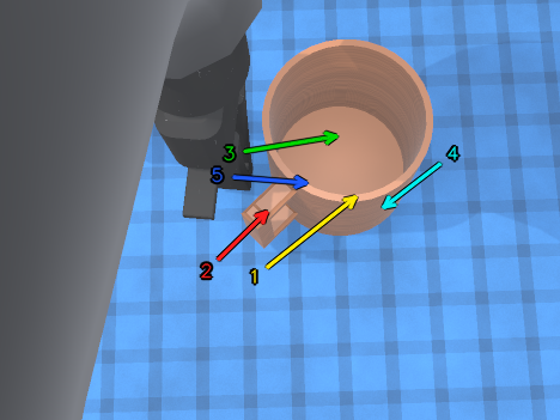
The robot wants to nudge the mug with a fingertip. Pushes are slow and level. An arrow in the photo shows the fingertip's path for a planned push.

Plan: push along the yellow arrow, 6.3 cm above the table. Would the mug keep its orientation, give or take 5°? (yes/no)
no
